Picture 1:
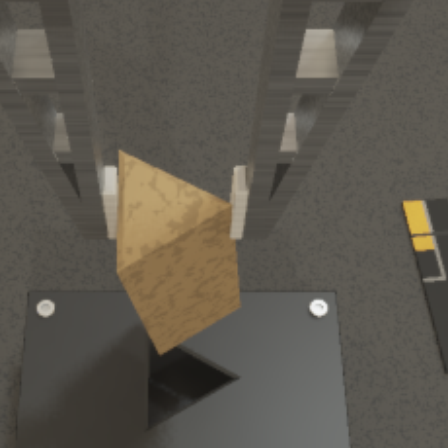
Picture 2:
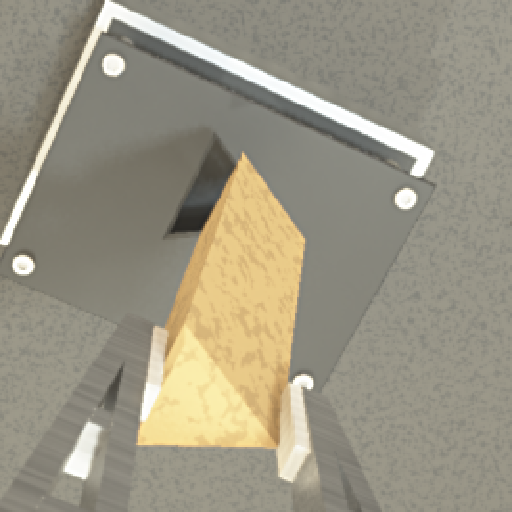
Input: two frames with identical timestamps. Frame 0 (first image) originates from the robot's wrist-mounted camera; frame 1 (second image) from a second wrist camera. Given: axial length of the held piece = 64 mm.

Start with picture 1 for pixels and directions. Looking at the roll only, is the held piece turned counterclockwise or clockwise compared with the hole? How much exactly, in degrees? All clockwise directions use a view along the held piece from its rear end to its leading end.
0.0°

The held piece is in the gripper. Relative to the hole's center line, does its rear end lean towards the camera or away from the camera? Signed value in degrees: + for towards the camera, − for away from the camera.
7.0

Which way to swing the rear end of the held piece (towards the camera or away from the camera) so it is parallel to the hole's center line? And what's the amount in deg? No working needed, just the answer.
Away, 7.0°

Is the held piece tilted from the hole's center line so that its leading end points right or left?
Right

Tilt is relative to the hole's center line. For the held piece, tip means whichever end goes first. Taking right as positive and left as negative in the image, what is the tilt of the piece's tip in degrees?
5.3°

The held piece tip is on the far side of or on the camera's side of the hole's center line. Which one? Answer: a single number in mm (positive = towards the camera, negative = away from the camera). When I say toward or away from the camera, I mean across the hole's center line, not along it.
-9.0

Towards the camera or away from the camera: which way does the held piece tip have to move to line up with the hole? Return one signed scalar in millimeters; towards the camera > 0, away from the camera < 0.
9.0
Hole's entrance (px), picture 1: (177, 377)
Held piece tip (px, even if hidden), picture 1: (186, 310)
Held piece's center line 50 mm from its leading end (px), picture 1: (164, 235)
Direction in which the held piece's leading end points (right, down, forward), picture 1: [0.10, 0.34, 0.94]
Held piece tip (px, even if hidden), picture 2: (248, 209)
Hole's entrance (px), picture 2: (220, 201)
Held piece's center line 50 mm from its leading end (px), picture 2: (209, 351)
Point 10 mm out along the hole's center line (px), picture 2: (220, 217)
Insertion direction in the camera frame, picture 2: [0.00, -0.25, 0.97]
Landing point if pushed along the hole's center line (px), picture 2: (246, 171)
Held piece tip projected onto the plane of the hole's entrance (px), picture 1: (185, 344)

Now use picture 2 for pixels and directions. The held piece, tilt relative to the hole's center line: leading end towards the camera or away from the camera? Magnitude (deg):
Towards, 3.8°

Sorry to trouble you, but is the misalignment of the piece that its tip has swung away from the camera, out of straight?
No
